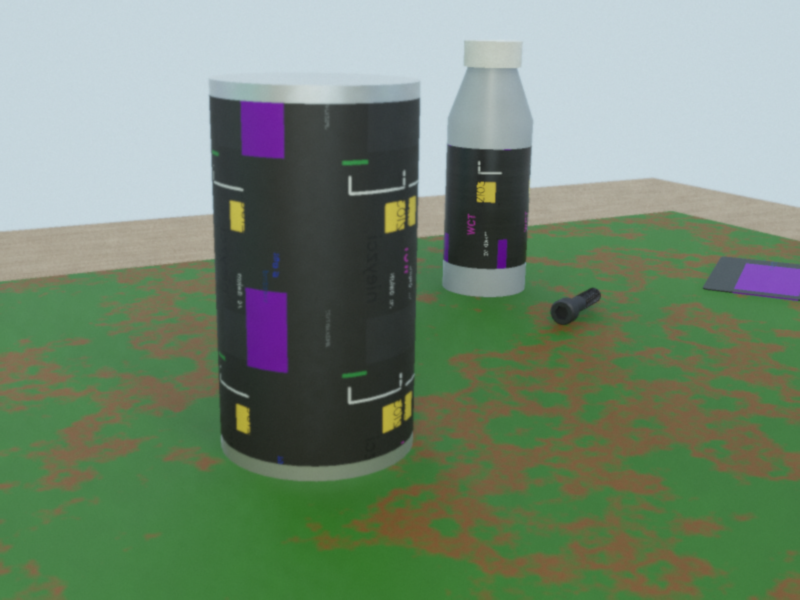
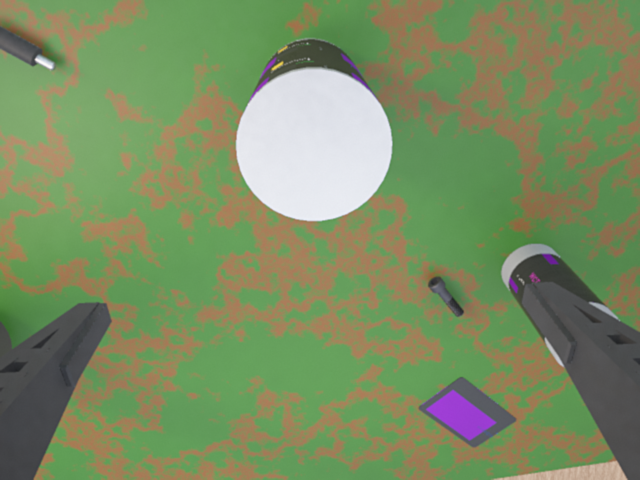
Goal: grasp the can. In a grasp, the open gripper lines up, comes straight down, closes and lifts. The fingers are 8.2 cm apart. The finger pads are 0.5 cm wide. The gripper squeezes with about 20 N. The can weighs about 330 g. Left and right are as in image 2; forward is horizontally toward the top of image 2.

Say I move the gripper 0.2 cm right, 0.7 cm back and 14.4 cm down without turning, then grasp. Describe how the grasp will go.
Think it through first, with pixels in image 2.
Open fingertips: [227, 138] and [401, 131]
Their height above the table: 9.7 cm
Way in: clear.
The fingers overlap it by 2.5 cm from their tips.
Width at the pads: 6.5 cm
Once gripped, the pads press on it head-on.
Weight: about 330 g
Center of mass: [312, 115], 0.1 cm horizontally from the middle of where it's gripped
The pads can hold that.
Answer: It's held firmly, and lifts cleanly.

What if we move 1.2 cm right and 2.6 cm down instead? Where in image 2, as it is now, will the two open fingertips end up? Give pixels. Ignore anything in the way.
[198, 245] and [528, 231]

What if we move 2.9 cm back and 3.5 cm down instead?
[173, 319] and [454, 307]

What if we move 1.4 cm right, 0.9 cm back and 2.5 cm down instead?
[209, 281] and [531, 267]

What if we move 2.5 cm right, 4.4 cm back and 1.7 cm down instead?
[257, 403] and [554, 389]

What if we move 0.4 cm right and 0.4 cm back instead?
[134, 326] and [538, 308]
